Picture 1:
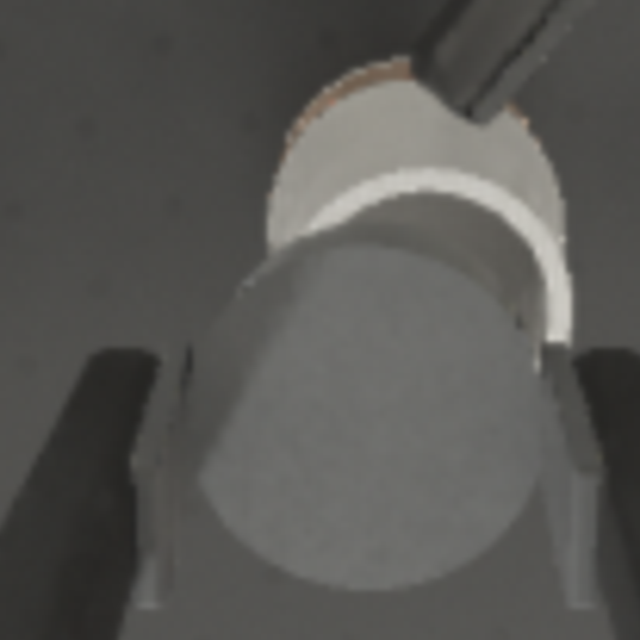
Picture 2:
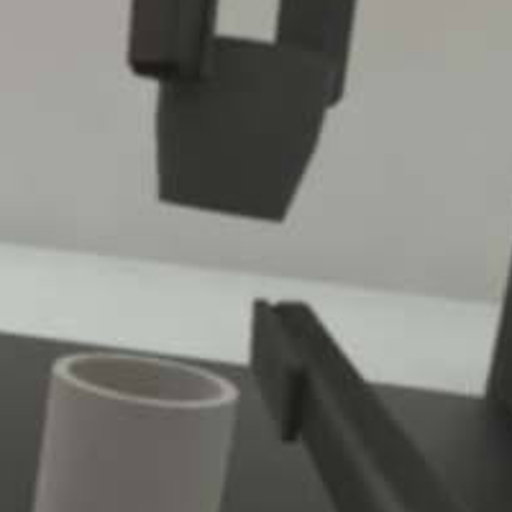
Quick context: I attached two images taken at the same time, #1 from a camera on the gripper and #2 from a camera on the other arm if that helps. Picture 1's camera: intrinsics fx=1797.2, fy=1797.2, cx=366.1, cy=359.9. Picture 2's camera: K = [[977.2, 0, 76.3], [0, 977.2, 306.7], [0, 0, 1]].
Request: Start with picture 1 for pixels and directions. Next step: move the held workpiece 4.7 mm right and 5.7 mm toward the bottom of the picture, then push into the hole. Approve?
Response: Not yet. Swing the held workpiece's rear end 3° right, pivoting on its leading end. Then make that move, and guide it straight in.
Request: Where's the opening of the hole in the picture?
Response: (425, 313)
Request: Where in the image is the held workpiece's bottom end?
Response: (380, 332)
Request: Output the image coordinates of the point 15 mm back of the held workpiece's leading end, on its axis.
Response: (371, 386)
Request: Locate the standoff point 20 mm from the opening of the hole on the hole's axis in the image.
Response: (432, 373)
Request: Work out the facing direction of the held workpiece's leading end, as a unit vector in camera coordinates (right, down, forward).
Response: [0.05, -0.29, 0.96]
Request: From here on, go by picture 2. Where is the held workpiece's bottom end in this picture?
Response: (219, 211)
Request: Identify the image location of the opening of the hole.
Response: (145, 378)
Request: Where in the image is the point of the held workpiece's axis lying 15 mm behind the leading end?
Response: (239, 110)
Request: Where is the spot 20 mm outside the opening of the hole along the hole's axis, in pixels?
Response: (164, 250)
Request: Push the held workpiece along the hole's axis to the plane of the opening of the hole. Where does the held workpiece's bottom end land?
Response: (192, 385)
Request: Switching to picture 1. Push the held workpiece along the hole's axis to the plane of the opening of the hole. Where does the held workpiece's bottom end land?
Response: (378, 257)
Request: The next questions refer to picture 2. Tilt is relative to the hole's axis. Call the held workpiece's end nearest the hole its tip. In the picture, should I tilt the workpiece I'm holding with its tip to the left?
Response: No
